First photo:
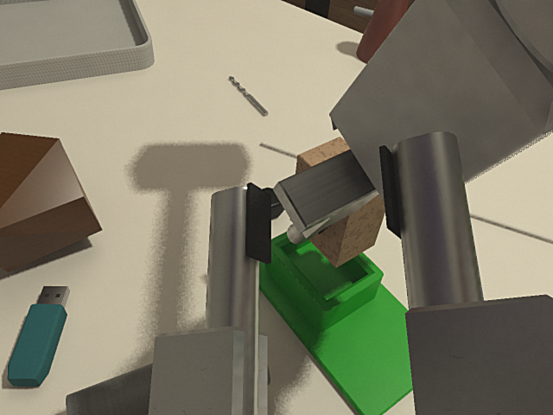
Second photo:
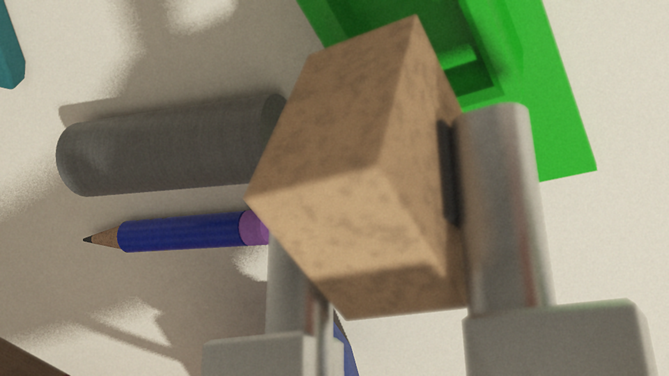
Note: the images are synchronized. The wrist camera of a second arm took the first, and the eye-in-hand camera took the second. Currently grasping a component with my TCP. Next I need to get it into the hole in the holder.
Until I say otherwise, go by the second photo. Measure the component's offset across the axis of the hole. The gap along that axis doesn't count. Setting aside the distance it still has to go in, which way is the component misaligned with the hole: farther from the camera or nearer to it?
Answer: Farther
